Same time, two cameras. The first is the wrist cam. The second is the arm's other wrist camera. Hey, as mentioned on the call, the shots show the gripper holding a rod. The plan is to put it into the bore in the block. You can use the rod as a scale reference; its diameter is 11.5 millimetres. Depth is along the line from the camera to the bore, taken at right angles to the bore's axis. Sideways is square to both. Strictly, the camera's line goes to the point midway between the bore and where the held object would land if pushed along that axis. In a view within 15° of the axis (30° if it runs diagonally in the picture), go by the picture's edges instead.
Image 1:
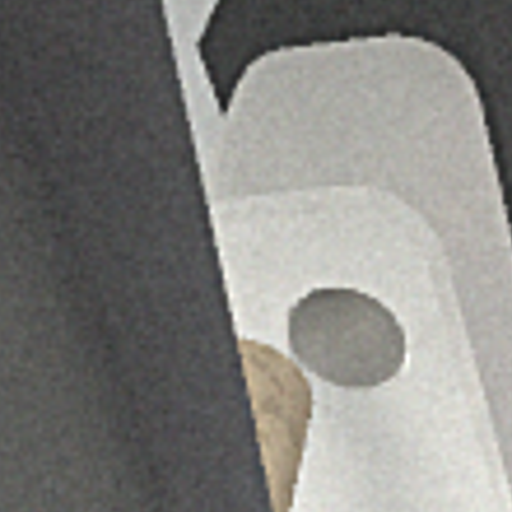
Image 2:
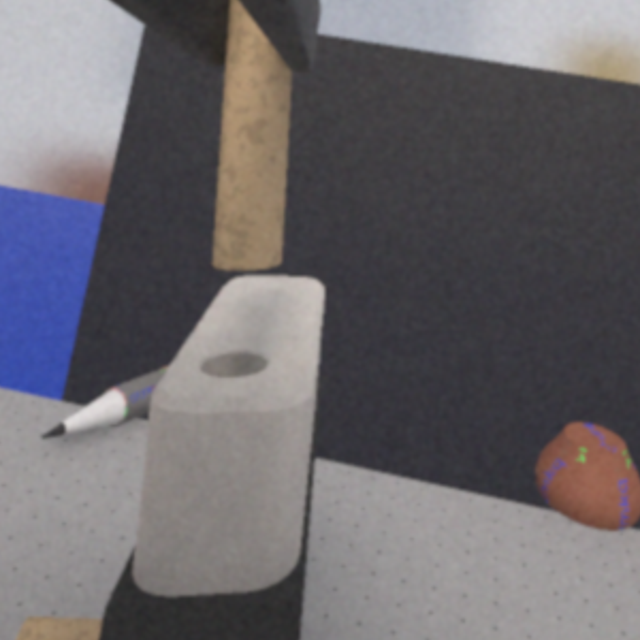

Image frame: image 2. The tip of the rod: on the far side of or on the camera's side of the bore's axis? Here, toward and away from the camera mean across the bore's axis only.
Camera's side
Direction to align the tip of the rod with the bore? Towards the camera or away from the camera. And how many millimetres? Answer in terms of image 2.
11 mm away
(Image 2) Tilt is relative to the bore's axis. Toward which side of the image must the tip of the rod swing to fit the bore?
Left
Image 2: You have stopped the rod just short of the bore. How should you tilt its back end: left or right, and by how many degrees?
Right, 2°
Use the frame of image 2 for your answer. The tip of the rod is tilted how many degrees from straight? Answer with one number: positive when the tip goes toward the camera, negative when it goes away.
+2°
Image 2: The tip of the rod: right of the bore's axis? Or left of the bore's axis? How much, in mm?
0 mm
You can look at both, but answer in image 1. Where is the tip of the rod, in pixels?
[247, 392]
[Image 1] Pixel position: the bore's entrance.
[346, 342]
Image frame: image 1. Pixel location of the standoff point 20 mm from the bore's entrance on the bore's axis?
[309, 475]
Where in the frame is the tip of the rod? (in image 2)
[247, 262]
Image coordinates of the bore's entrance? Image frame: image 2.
[235, 362]
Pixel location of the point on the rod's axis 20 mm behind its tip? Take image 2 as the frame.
[254, 147]
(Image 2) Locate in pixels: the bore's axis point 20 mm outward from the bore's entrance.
[245, 255]
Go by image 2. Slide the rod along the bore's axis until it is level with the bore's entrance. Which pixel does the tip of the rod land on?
[235, 388]
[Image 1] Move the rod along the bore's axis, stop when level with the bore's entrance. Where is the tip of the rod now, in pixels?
[293, 249]
